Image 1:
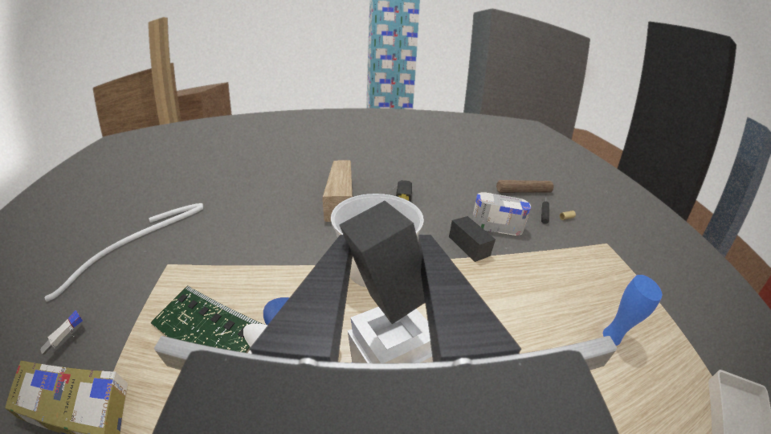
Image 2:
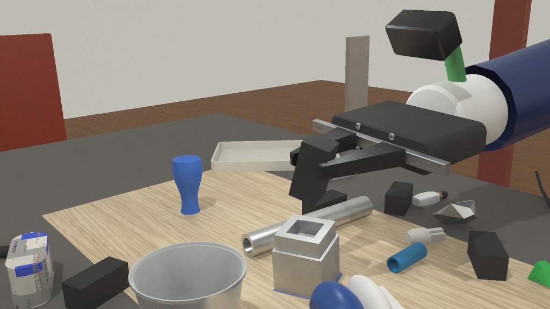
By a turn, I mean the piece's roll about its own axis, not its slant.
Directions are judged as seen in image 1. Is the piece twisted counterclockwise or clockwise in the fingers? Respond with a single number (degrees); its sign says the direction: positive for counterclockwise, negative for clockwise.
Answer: 30
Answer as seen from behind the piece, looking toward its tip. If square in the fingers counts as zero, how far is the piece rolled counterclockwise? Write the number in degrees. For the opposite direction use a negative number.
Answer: 30
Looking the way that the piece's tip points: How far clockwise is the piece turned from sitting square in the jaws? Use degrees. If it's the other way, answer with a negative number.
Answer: -30
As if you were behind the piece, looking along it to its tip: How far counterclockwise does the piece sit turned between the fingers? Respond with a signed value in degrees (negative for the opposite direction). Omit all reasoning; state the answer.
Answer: 30
